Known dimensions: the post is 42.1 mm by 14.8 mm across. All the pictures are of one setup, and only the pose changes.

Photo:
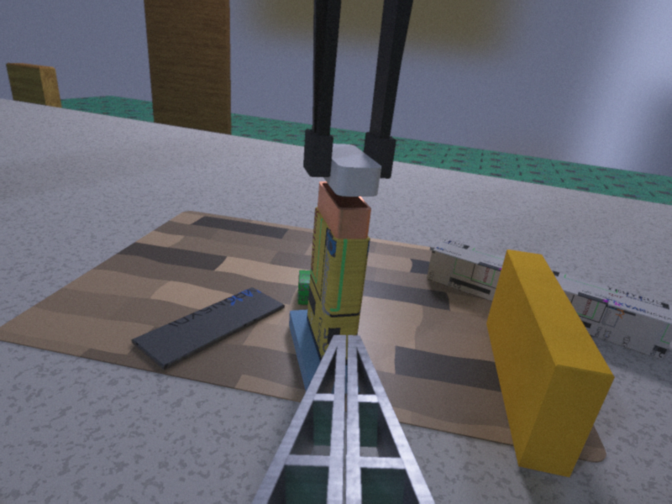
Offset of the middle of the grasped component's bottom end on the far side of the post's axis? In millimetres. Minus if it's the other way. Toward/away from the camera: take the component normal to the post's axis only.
0.0
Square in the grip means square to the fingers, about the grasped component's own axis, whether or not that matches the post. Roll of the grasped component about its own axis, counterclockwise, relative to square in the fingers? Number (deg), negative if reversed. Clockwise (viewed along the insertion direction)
0.0
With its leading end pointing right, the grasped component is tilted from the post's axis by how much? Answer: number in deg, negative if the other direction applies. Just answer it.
0.0

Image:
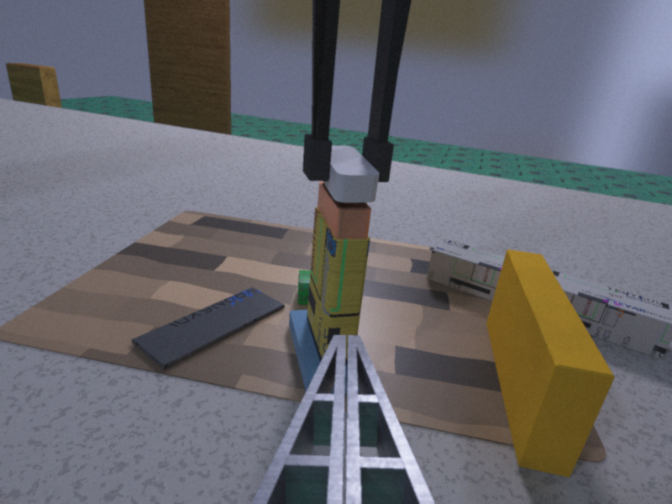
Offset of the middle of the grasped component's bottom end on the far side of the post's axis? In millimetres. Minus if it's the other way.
3.2
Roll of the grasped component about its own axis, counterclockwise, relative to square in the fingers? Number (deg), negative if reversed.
0.0
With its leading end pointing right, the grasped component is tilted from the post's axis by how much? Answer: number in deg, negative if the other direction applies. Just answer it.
-0.4

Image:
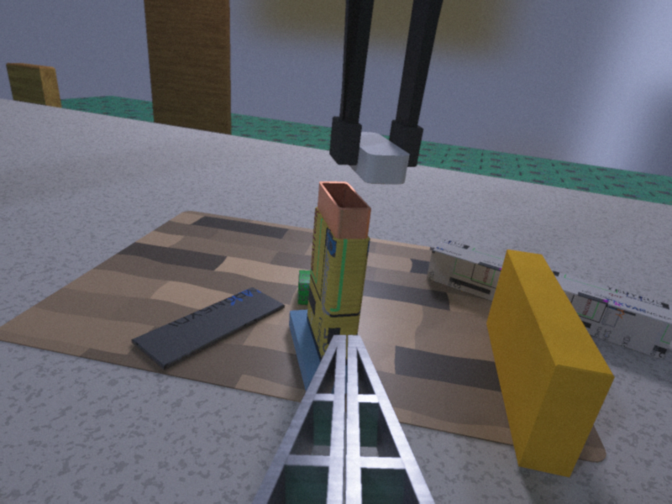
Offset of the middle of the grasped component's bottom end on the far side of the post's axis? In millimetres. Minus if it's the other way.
4.7
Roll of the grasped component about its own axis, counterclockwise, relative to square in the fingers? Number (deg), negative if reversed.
0.0
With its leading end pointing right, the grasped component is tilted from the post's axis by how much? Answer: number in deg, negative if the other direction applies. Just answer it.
-0.2

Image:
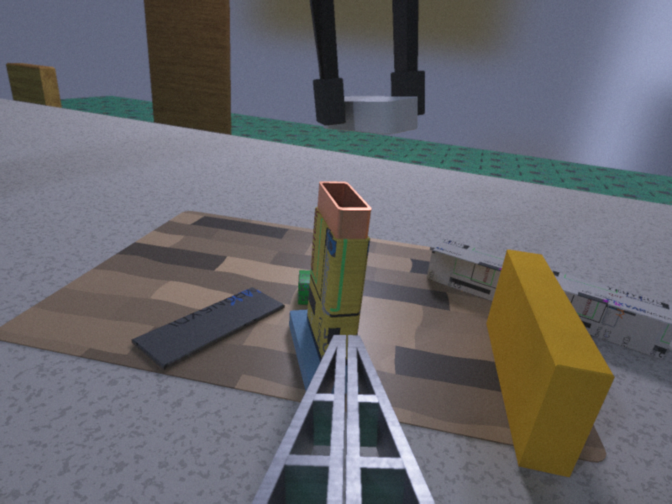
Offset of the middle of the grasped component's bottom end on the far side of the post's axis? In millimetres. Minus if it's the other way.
0.7
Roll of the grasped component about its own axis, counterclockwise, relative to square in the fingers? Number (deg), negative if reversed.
23.1
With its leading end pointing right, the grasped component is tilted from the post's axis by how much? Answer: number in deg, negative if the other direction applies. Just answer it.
9.6

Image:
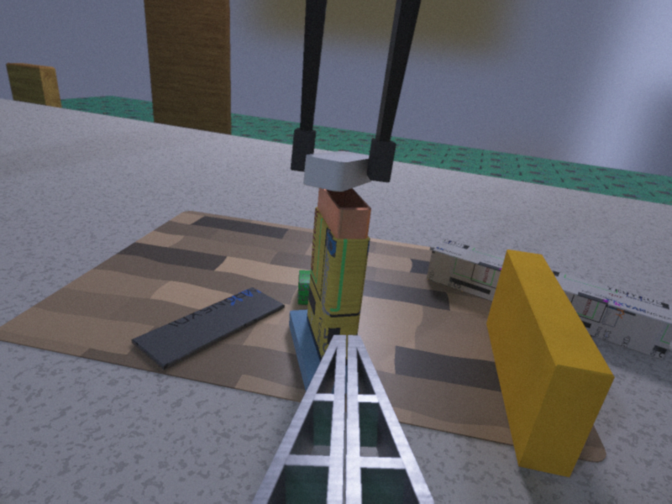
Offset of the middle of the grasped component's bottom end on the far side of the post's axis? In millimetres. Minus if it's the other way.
1.8
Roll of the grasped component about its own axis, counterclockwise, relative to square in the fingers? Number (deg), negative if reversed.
-24.0
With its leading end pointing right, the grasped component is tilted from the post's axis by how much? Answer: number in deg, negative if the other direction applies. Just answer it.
-2.2

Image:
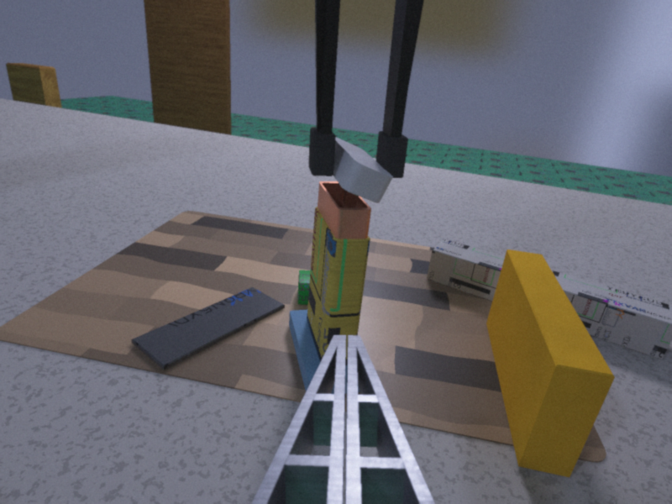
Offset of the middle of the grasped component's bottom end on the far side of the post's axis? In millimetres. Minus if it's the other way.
-2.3
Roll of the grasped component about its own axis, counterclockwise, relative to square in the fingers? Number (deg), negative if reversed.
6.4
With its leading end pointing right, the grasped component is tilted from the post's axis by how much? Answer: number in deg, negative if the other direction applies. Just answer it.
-20.3

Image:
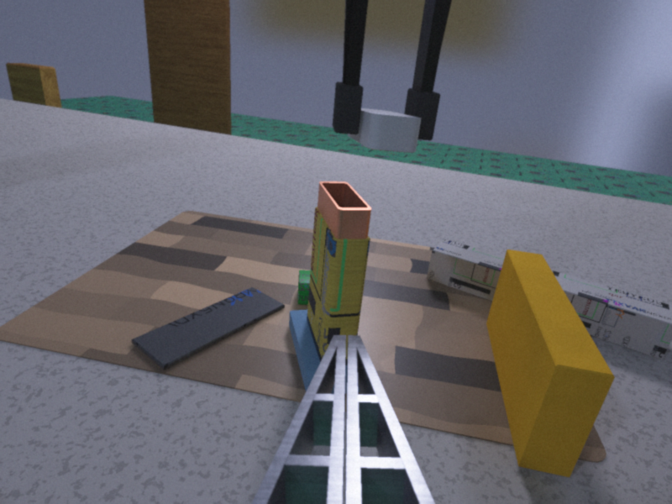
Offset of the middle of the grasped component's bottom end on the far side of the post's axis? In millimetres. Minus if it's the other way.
-13.9
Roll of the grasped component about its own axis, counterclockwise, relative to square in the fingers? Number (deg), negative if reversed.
5.3
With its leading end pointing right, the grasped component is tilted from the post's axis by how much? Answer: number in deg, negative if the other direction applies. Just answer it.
-0.3

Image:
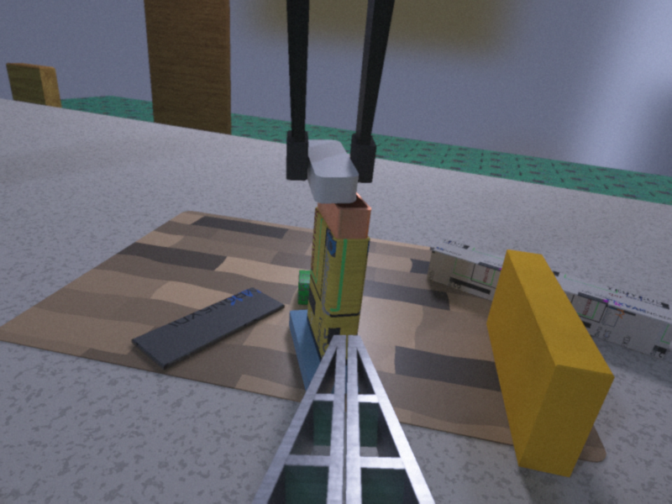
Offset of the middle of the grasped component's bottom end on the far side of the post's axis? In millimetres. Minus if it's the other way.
4.5
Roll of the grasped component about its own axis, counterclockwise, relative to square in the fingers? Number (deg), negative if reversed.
6.4
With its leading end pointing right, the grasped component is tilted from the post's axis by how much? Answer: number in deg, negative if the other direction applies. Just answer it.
0.7
